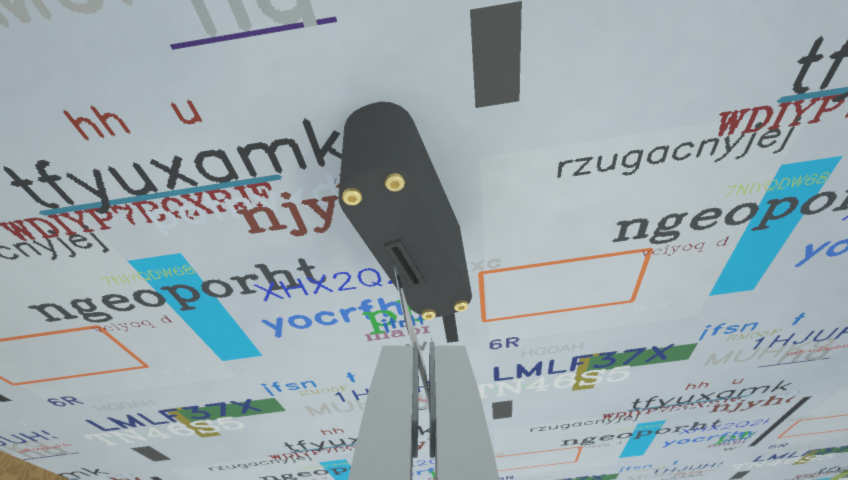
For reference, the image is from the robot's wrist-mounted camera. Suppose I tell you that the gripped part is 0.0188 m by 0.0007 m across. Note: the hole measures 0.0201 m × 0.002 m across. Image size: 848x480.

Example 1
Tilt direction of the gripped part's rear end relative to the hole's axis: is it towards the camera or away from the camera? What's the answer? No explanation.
towards
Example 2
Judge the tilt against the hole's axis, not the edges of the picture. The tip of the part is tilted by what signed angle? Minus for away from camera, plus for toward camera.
-11°
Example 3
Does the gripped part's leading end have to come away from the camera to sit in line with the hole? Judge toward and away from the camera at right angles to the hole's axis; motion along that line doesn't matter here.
yes
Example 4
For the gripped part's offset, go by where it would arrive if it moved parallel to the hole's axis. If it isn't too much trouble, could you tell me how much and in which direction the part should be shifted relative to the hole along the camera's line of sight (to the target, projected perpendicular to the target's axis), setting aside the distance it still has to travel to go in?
1.1 mm away from the camera
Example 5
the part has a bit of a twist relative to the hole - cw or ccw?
cw
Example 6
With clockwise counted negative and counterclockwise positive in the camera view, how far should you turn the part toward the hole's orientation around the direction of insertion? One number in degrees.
+16°
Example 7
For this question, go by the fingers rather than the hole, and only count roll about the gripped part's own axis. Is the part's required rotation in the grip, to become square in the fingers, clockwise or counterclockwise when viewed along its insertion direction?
Clockwise
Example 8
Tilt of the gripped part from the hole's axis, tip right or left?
left
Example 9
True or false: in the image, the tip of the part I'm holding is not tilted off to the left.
False
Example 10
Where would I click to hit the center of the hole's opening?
(406, 266)
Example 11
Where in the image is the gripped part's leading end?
(399, 289)
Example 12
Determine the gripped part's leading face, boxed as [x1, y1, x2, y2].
[393, 266, 404, 311]
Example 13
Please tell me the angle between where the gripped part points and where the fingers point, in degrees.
13
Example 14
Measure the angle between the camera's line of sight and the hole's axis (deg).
50
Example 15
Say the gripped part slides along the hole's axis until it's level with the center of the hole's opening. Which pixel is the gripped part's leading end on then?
(398, 265)
